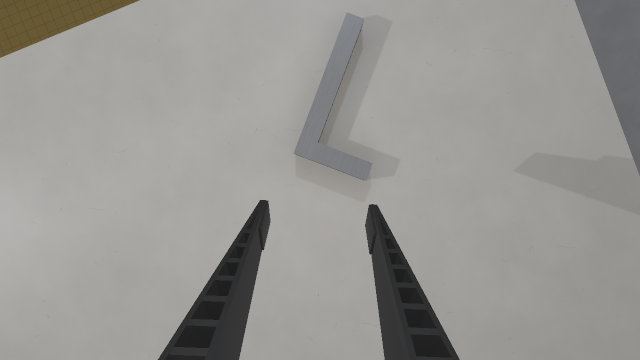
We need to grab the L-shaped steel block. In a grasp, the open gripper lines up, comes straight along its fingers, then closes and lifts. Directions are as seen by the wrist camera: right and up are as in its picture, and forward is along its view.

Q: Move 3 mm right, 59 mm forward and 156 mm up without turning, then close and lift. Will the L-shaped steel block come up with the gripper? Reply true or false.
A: false

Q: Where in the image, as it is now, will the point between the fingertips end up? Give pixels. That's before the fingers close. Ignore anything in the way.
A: (322, 5)

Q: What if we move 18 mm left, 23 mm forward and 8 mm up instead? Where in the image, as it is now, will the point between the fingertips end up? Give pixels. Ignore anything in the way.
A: (290, 196)

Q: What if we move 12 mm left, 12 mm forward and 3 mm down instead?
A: (298, 215)

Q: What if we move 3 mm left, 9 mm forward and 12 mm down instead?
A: (313, 231)

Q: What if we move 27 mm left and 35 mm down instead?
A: (270, 274)
